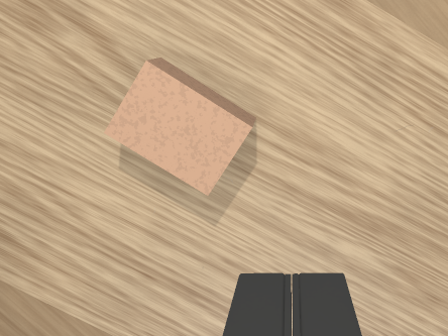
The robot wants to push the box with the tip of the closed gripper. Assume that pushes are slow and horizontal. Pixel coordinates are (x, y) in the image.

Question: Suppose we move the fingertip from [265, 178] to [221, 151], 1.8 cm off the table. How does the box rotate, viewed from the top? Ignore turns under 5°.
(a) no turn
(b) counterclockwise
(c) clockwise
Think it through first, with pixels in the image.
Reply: In the image, it goes mostly left.
The center of mass is at [183, 124].
The push's line passes through the center of mass.
Pushing left, through the center of mass, slides it with almost no turn.
Answer: a
